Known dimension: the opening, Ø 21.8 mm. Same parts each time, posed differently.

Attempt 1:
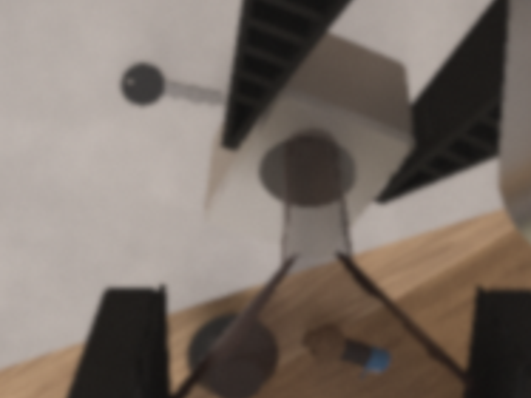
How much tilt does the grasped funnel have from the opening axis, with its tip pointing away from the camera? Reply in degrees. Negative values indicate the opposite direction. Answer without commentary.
-3

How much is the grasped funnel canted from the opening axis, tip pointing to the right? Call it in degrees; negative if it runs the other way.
-3

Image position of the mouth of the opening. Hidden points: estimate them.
[307, 173]

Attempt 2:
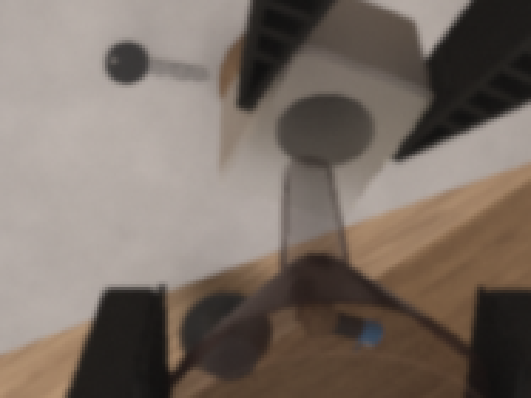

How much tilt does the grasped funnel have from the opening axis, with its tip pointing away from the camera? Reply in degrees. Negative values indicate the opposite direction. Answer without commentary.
+8

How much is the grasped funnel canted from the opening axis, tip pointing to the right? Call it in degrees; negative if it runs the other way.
-1

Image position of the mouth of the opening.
[325, 131]

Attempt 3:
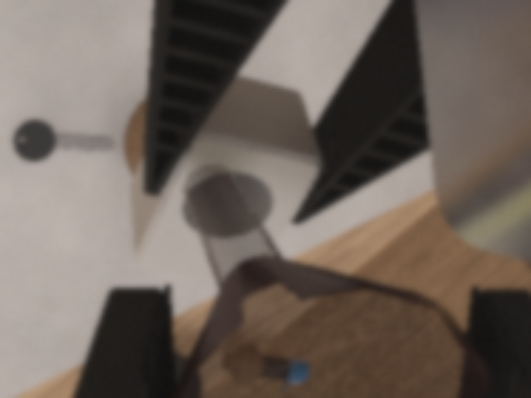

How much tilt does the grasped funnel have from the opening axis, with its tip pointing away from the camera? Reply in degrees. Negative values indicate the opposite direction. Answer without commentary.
+5

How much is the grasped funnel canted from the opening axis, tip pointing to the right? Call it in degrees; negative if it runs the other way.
-11

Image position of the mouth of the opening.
[228, 206]

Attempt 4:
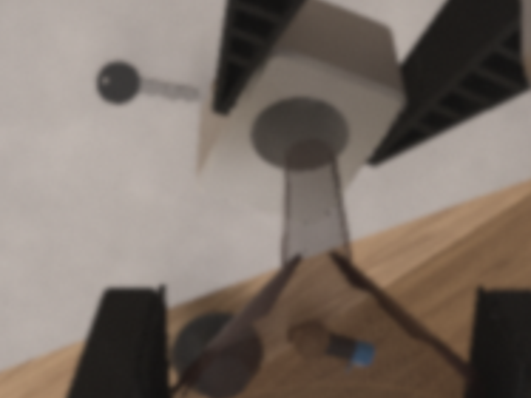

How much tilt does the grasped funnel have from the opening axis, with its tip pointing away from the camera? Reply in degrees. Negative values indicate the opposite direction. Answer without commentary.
0

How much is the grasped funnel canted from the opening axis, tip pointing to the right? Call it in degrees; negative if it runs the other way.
0

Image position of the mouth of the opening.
[299, 135]
